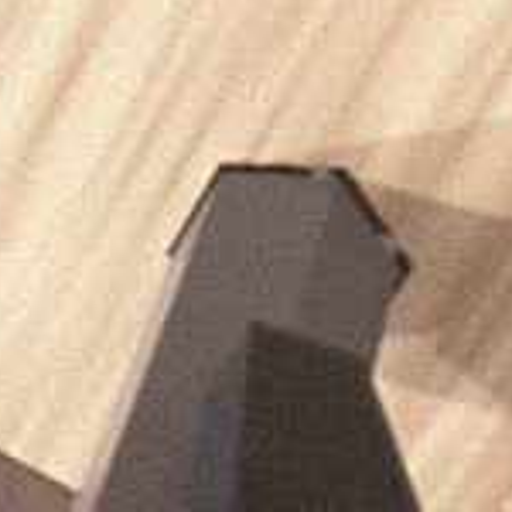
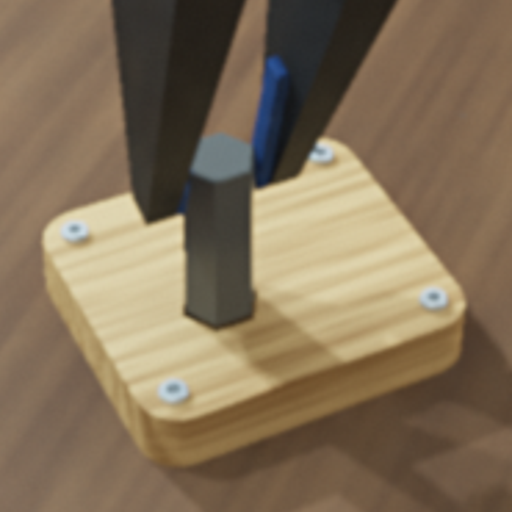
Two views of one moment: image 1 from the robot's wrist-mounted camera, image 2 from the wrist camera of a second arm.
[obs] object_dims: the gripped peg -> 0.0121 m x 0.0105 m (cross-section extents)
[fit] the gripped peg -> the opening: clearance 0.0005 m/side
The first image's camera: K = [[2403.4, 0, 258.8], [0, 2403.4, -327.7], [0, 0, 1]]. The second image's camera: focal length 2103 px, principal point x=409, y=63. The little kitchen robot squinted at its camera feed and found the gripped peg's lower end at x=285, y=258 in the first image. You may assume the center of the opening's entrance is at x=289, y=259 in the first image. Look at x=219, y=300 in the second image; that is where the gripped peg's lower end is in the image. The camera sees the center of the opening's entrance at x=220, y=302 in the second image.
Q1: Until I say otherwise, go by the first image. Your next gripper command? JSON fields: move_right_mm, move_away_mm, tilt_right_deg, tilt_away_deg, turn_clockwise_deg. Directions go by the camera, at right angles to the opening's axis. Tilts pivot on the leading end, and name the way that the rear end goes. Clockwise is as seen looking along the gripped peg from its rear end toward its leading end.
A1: {"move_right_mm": 0.2, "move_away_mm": 0.1, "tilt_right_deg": 0, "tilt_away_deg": 0, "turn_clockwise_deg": 0}
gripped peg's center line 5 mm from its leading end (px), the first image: x=267, y=314
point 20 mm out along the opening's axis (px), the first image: x=213, y=510
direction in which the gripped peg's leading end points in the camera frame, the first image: [0.19, -0.33, 0.92]
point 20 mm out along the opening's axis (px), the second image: x=219, y=209
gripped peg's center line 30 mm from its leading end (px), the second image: x=218, y=156
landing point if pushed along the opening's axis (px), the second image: x=219, y=301
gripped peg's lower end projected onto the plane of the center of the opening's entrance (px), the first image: x=286, y=257
